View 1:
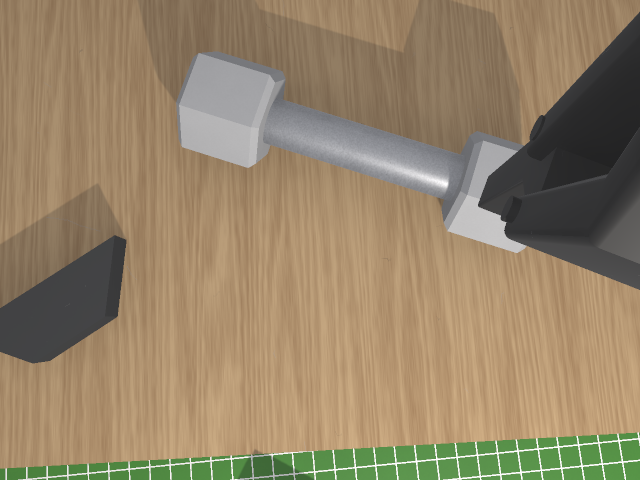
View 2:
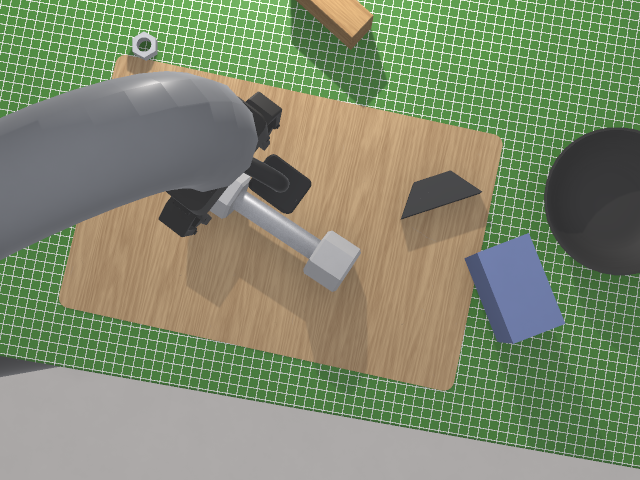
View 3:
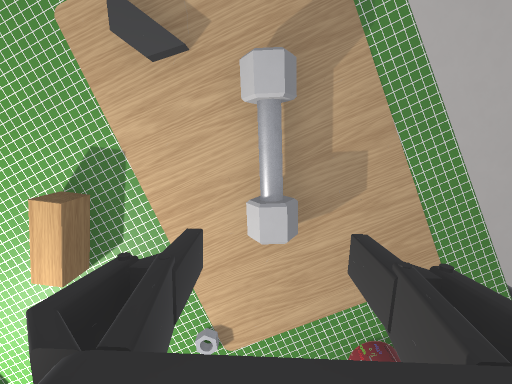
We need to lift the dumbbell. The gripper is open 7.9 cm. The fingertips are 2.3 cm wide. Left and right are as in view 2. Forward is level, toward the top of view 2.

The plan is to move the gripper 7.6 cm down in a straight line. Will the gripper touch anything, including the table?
No.
